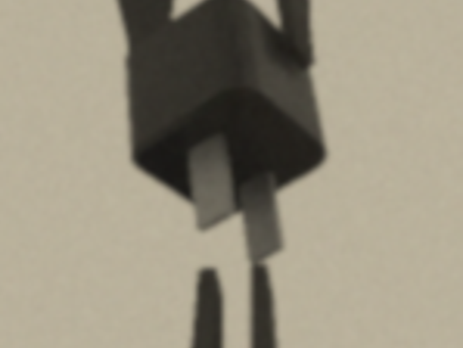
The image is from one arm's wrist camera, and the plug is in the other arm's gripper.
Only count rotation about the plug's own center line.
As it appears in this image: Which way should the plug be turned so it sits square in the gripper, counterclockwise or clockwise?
clockwise
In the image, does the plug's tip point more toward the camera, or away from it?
toward
